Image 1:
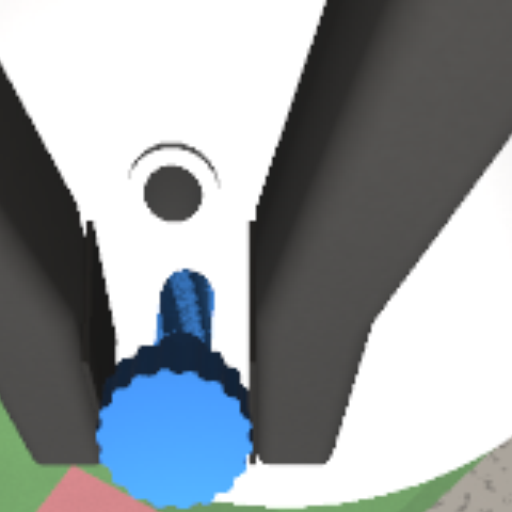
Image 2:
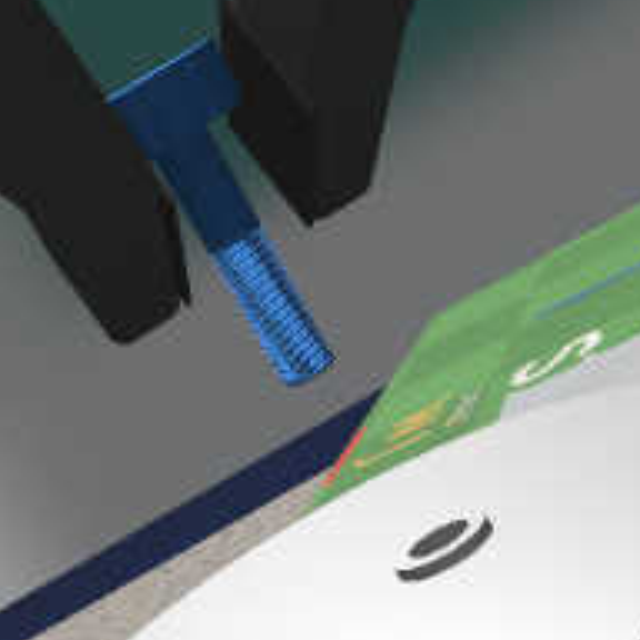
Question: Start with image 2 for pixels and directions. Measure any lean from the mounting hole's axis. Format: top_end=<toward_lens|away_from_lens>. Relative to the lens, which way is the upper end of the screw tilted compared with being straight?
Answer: top_end=toward_lens
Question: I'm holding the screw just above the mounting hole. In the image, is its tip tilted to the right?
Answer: No
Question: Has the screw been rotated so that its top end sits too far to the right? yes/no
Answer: yes
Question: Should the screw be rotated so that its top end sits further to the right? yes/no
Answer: no
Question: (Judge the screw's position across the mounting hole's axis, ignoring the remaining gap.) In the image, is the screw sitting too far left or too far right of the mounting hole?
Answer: Left
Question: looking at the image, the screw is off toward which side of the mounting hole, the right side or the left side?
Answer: the left side
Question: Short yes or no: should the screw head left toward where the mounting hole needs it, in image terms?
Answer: No
